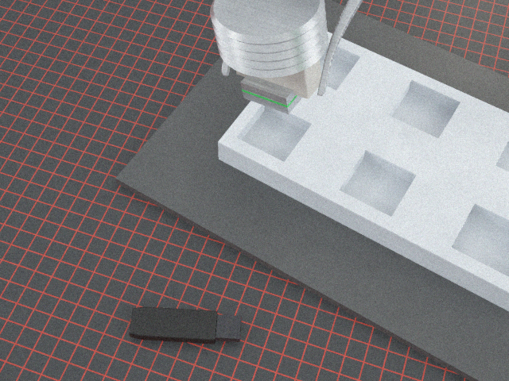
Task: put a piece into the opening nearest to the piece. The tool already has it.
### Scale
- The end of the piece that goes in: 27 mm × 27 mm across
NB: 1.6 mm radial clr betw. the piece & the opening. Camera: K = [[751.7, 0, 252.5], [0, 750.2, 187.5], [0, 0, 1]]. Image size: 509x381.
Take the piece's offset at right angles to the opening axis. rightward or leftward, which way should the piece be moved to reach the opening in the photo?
leftward

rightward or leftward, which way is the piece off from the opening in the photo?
rightward

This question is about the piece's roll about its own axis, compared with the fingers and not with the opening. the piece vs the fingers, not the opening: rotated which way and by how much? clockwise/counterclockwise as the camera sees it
clockwise, 19°

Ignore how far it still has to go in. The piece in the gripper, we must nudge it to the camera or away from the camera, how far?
To the camera, 1.1 mm.

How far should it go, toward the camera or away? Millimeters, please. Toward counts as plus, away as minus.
+1.1 mm

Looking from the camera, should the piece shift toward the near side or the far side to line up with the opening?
Near side

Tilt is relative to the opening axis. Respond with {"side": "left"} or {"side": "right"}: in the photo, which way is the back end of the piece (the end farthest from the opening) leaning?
{"side": "left"}

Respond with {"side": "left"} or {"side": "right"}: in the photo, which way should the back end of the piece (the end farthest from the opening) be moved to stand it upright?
{"side": "right"}

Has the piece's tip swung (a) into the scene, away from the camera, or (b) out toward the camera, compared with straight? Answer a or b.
b
